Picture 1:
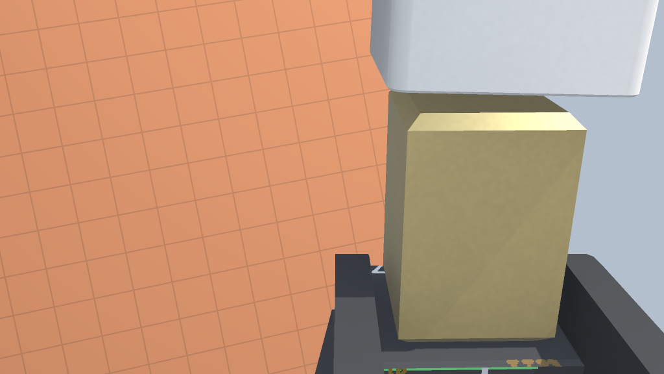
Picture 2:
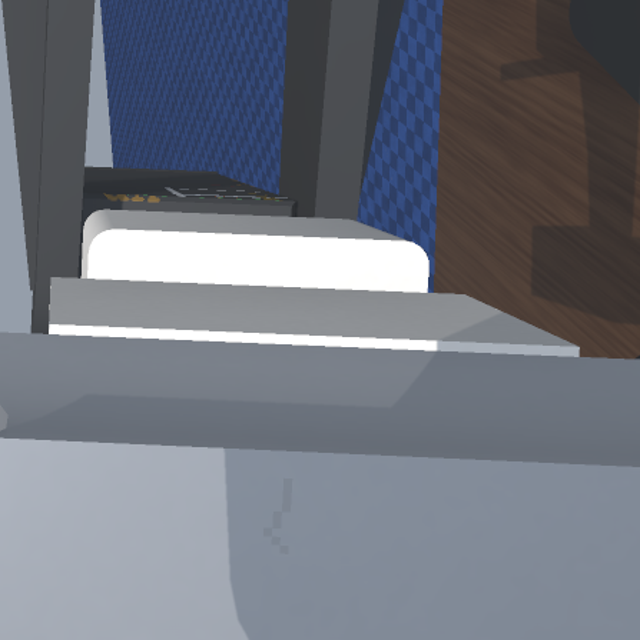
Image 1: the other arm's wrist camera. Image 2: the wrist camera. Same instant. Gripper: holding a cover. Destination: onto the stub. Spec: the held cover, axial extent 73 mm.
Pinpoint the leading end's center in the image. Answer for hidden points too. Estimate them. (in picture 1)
x=485, y=71
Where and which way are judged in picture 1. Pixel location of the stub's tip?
x=477, y=96
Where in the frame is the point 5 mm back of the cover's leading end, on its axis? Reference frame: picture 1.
x=489, y=30
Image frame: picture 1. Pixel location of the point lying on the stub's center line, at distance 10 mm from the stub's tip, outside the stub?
x=483, y=15
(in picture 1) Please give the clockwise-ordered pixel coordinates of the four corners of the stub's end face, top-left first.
x=401, y=82, x=522, y=82, x=569, y=112, x=420, y=113
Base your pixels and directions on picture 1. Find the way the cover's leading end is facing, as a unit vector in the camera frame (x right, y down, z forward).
[-0.03, 0.93, 0.36]
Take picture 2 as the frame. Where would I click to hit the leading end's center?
x=218, y=353
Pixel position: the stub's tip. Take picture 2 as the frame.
x=220, y=351
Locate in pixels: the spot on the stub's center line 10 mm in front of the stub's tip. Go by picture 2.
x=236, y=371
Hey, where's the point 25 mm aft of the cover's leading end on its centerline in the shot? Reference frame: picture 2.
x=256, y=410
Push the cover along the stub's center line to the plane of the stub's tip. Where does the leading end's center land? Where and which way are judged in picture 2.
x=213, y=347
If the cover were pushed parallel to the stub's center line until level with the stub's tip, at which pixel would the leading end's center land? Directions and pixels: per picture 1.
x=482, y=96
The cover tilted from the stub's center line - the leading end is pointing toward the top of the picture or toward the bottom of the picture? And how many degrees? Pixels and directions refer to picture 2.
0°
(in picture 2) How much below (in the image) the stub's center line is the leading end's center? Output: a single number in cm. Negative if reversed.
-0.04
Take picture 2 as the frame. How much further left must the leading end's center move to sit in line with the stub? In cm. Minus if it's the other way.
-0.06
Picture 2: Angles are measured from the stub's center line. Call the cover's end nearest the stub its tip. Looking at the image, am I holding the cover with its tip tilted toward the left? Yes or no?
No
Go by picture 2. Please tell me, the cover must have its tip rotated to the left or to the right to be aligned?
To the left.
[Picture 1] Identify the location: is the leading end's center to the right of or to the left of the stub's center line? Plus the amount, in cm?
0.07 cm right
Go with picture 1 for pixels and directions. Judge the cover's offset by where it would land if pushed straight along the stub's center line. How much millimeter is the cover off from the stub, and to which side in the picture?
0.7 mm to the right
